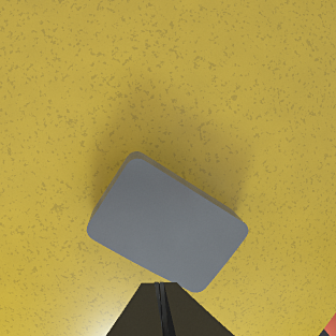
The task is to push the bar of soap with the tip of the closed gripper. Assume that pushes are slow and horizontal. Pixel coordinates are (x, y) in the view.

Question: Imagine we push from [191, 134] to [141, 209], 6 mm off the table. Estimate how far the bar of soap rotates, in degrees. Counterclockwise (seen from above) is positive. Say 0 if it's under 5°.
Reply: 40
